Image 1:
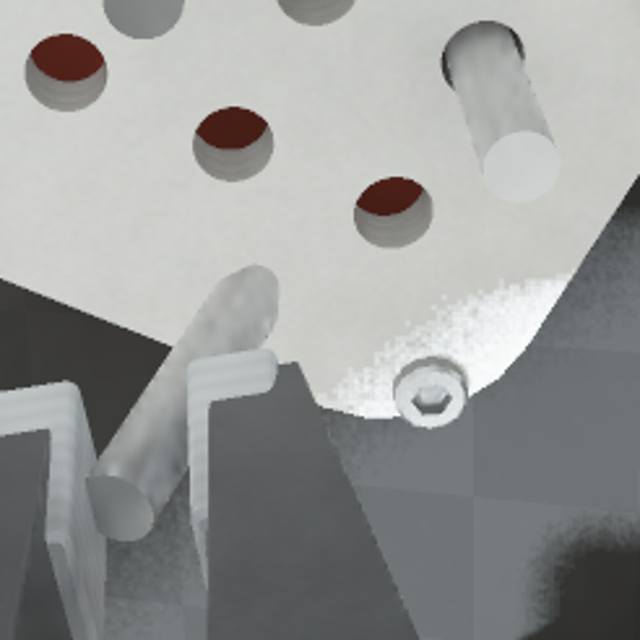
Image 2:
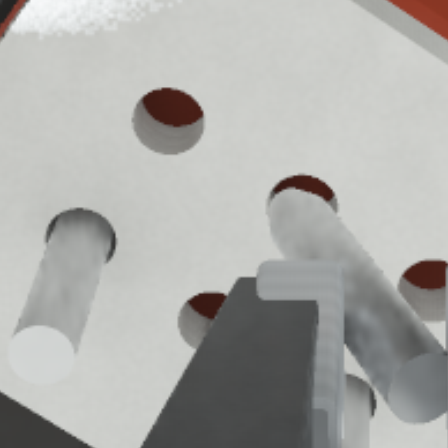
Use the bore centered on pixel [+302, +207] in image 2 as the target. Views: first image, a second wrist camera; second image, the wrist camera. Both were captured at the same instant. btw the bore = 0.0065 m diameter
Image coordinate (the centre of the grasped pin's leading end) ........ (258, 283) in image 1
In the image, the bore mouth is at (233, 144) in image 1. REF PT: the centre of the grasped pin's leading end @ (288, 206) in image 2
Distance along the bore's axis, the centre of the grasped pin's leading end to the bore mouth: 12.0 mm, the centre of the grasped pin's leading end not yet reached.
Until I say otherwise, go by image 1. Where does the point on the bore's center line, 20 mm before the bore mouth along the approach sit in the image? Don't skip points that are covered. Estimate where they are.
(243, 262)
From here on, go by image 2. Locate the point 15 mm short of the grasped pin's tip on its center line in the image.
(352, 291)
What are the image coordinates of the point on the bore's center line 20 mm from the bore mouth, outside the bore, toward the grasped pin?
(290, 324)
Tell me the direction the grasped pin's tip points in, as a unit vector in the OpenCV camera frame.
[-0.36, -0.26, 0.90]
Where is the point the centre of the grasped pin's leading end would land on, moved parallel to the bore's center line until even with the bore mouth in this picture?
(295, 144)
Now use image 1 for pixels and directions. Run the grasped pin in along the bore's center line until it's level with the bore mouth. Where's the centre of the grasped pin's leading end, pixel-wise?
(251, 212)
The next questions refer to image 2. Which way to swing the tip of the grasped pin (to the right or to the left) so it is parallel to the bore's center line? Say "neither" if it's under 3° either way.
right
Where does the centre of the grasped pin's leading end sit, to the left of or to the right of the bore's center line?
left
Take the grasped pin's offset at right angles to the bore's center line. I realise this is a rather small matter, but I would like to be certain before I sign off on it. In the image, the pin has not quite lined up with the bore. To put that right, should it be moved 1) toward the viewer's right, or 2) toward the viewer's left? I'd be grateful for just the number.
1
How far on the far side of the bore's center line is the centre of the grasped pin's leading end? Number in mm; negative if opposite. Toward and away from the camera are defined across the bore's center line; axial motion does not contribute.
-6.1
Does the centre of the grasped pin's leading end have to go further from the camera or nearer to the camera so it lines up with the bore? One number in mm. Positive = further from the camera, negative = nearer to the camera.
6.1
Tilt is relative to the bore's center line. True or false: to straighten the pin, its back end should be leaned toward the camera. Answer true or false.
false
